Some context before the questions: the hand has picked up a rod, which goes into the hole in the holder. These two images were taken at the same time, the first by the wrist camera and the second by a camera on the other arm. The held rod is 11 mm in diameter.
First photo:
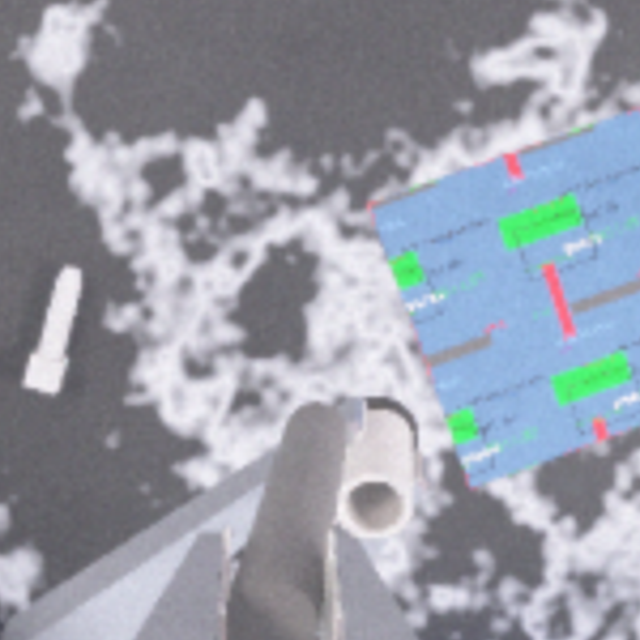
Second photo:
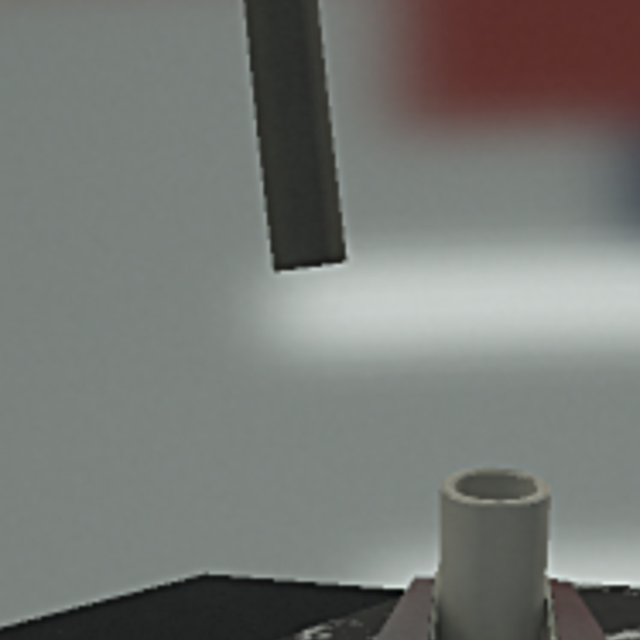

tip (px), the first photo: (316, 432)
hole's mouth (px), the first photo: (374, 507)
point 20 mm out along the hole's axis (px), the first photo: (371, 561)
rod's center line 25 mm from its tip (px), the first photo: (306, 475)
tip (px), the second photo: (310, 266)
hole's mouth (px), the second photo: (495, 484)
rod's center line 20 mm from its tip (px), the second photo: (294, 134)
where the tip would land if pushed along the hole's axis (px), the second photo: (313, 445)
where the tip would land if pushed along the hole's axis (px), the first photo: (325, 366)
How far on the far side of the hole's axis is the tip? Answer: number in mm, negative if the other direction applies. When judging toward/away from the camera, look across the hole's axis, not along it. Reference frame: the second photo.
18.3
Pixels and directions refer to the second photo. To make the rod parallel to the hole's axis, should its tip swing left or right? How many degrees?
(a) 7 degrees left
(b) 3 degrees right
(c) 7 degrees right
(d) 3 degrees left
a
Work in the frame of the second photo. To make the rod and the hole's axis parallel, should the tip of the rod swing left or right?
left
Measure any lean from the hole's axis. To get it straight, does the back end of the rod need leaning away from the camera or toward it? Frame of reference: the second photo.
Toward the camera
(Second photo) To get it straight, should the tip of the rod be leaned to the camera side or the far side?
Lean it 9° to the far side.
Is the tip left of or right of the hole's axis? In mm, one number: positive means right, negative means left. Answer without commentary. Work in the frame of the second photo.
-26.6
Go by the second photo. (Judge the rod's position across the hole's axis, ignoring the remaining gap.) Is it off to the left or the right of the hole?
left
